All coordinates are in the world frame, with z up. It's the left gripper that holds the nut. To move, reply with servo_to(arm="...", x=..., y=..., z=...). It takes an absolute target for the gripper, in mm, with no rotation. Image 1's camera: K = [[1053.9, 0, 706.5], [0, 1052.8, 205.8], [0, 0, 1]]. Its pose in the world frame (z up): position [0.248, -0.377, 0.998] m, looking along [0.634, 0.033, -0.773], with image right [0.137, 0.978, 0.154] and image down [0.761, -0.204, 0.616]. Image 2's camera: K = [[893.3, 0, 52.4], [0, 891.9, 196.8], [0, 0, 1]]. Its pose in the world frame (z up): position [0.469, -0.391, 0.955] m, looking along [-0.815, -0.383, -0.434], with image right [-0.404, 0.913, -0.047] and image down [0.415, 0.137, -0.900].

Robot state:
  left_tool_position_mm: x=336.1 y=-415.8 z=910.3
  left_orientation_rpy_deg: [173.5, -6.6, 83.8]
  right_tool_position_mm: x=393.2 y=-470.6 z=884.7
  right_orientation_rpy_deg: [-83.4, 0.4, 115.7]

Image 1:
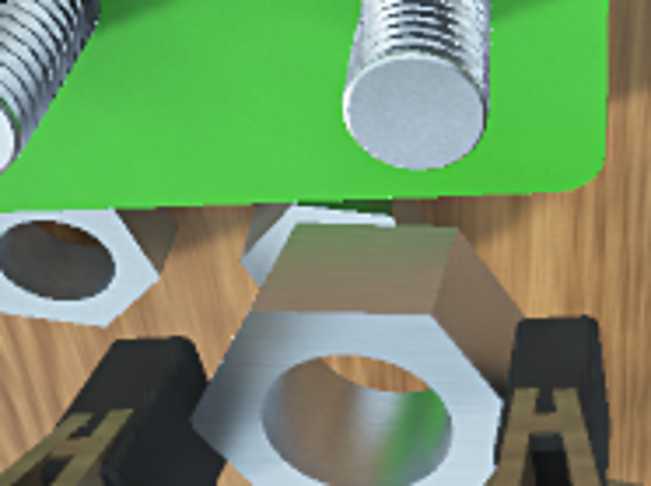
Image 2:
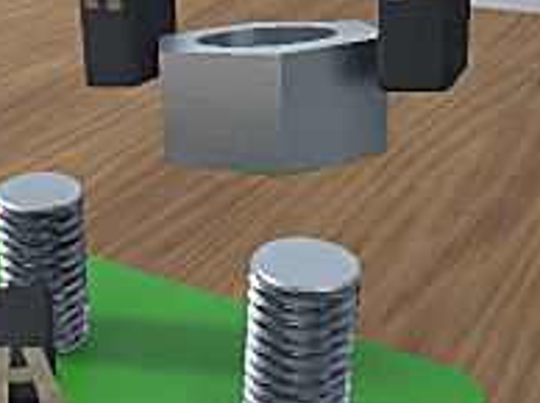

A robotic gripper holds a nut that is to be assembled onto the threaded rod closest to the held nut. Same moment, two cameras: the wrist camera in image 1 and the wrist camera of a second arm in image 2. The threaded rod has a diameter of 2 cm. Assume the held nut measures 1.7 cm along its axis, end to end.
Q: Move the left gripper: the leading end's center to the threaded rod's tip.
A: servo_to(arm="left", x=322.9, y=-410.1, z=883.1)

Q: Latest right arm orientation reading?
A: [-83.4, 0.4, 115.7]
